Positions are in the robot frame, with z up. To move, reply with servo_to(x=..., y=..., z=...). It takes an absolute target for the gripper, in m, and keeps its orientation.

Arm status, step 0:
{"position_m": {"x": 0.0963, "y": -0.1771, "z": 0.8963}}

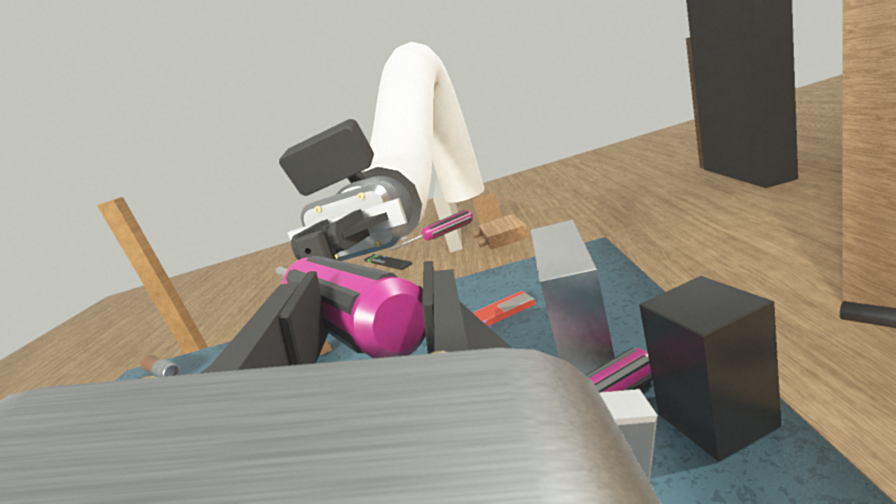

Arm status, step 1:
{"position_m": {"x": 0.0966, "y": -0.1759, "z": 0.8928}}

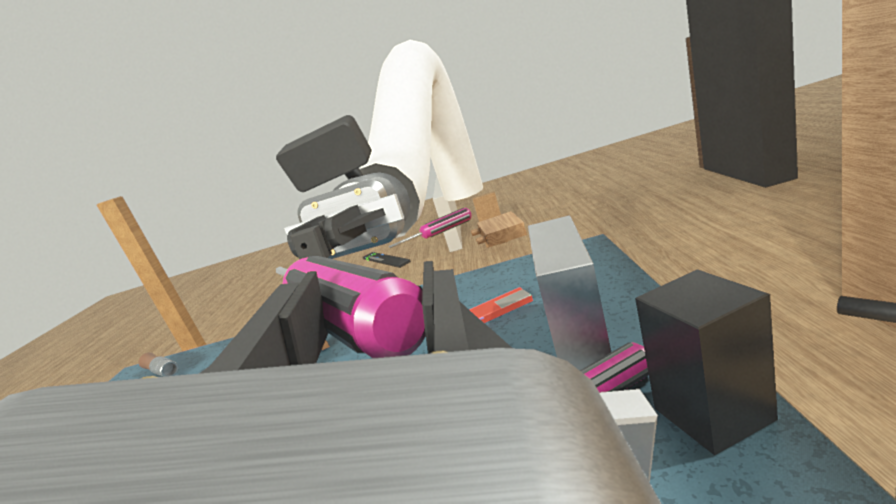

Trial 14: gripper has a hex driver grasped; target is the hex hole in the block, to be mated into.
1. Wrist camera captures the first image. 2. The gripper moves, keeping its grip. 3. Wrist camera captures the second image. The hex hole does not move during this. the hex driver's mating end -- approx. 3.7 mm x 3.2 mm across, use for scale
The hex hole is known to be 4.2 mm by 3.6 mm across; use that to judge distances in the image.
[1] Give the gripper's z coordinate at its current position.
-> 0.8928

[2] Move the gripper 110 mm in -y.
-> servo_to(x=0.0966, y=-0.2859, z=0.8928)

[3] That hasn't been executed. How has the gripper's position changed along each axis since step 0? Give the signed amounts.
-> {"x": 0.0003, "y": 0.0012, "z": -0.0035}
